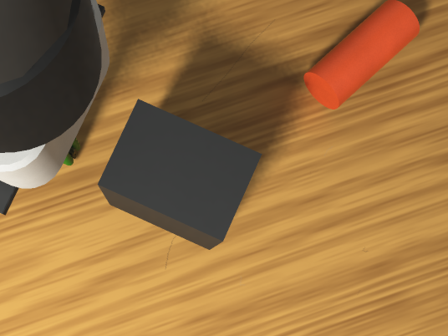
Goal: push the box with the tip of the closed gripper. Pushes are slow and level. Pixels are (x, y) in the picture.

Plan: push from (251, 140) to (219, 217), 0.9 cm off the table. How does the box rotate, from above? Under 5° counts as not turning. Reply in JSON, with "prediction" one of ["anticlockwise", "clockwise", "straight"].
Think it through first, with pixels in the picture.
In the picture, it goes mostly down.
The center of mass is at (177, 182). Projected to the push's height, it's at (175, 190).
The push's line passes right of the center of mass.
Pushing down, right of the center of mass, turns it clockwise.
Answer: {"prediction": "clockwise"}
